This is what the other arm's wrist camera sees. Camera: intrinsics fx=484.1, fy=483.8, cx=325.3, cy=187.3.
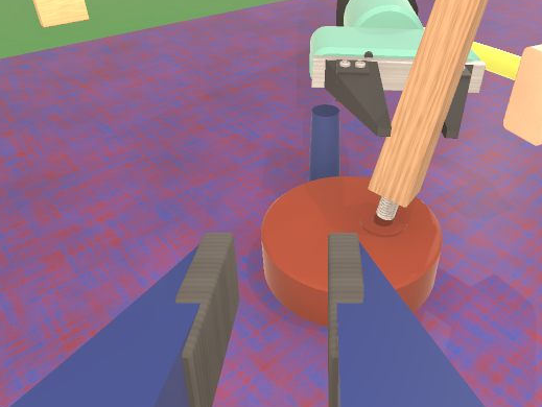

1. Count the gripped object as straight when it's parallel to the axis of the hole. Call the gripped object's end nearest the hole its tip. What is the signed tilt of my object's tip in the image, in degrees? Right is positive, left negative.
-11°

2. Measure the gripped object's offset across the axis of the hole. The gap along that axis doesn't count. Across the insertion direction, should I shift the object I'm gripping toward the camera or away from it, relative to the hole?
I should shift it toward the camera.

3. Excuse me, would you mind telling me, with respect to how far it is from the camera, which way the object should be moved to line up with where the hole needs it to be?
Nearer the camera

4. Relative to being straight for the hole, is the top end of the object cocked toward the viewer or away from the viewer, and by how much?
Away from the viewer, 2°

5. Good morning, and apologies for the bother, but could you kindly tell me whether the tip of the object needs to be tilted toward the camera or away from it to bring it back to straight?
Away

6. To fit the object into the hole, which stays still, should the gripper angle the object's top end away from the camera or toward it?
Angle the top end 2 degrees toward the camera.
